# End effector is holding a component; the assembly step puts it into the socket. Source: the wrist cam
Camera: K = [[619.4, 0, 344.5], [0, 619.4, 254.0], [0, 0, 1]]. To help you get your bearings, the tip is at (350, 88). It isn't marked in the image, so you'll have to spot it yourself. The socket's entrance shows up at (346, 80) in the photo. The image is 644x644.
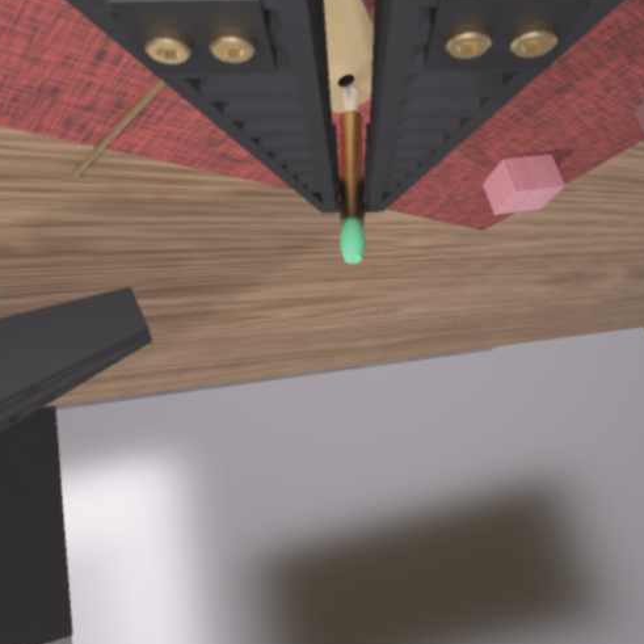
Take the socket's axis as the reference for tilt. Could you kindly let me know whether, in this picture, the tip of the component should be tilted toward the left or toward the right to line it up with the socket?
The tip should be tilted toward the left.

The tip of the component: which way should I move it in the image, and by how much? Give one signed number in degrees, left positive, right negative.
15.2°

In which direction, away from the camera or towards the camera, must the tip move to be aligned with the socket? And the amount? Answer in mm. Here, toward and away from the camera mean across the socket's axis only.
Towards, 4.4 mm

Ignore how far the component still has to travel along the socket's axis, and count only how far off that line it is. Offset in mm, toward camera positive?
-4.4 mm

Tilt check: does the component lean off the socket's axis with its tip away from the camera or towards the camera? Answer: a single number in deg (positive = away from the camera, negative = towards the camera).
15.3
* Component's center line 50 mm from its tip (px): (352, 198)
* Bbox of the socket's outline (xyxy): [338, 74, 353, 86]
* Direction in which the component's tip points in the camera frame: [0.00, -0.83, 0.56]

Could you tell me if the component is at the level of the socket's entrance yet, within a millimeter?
Yes
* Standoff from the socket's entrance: 0.7 mm
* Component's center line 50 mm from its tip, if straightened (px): (402, 206)
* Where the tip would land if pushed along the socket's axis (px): (349, 87)
